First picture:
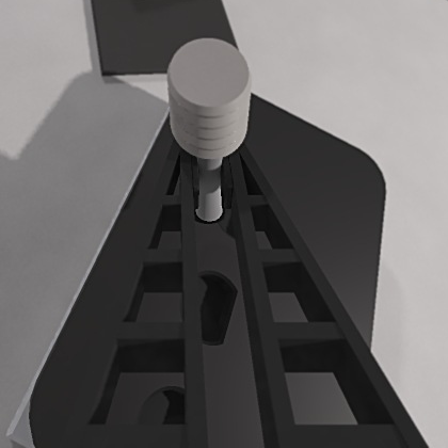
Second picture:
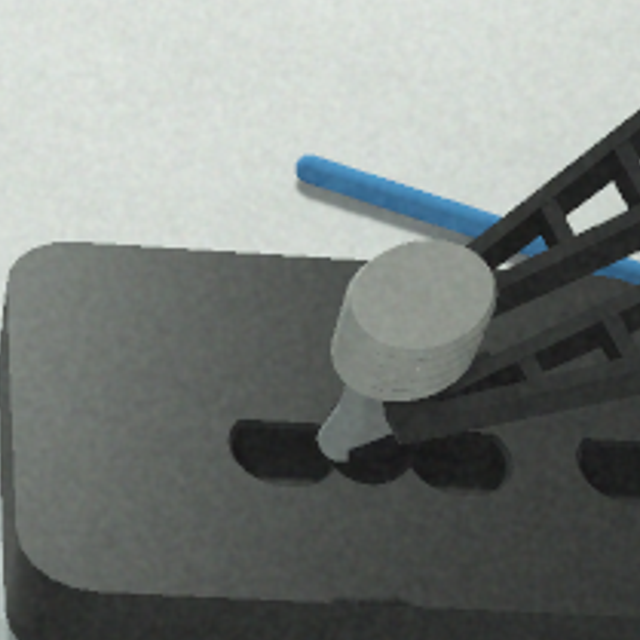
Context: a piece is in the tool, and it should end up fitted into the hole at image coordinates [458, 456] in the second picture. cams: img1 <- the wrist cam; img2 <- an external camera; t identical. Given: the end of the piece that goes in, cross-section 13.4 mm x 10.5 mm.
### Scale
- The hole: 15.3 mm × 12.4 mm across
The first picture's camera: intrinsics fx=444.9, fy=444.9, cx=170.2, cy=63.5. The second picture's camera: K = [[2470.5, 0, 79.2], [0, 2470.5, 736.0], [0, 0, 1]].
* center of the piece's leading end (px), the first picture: (207, 200)
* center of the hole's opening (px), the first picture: (211, 306)
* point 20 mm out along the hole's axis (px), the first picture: (242, 296)
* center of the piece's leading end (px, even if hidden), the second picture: (370, 442)
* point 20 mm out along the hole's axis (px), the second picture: (491, 357)
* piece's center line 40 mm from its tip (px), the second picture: (415, 313)
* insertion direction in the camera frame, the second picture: [-0.12, 0.63, 0.77]
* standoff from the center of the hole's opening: 14.7 mm
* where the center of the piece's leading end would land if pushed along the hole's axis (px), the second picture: (349, 515)
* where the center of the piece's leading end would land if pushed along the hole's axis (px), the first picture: (189, 215)
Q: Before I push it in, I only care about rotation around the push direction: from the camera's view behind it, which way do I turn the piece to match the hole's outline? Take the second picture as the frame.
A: Clockwise
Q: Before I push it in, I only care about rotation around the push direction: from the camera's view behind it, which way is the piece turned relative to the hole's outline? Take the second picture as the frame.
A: Counterclockwise
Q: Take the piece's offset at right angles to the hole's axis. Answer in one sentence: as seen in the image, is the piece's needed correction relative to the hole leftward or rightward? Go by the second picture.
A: Its needed correction is rightward.
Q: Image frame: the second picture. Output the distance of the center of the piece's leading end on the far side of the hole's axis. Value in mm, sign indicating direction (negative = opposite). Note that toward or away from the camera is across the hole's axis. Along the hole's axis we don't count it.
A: -18.7
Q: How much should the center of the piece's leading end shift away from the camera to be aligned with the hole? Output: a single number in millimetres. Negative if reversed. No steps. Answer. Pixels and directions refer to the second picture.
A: 18.7
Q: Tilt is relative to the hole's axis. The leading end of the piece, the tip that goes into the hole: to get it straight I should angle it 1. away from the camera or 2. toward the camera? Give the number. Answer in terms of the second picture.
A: 2
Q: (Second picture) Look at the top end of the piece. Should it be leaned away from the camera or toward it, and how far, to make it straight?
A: Away from the camera, 22 degrees
